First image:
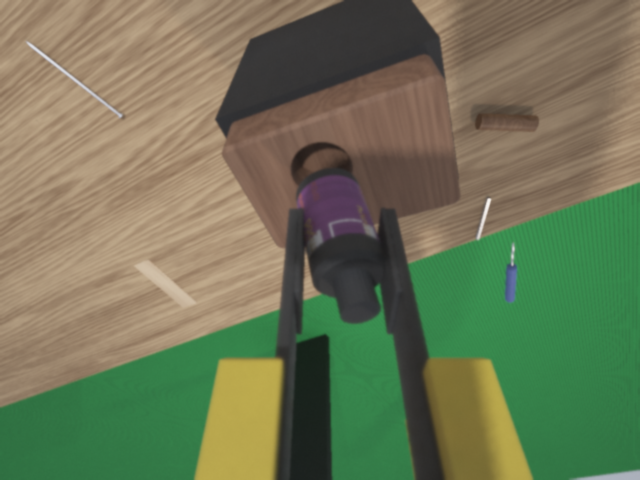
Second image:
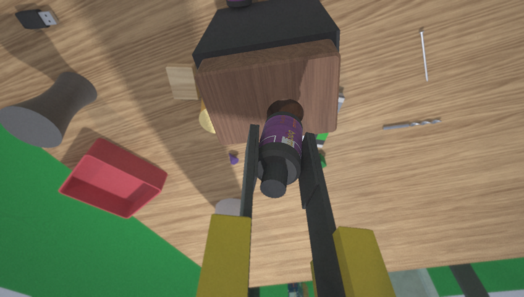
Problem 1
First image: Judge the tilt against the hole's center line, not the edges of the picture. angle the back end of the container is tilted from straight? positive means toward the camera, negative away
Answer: -5°
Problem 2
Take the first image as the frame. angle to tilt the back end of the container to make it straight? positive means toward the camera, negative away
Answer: +5°
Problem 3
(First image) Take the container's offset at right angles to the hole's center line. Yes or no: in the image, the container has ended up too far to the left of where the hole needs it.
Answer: No
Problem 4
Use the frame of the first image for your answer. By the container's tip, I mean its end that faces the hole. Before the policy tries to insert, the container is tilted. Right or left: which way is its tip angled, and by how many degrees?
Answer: Left, 10 degrees
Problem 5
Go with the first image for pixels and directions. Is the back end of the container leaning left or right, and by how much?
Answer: Right, 10°
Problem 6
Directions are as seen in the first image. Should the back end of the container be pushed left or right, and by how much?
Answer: Left, 10°
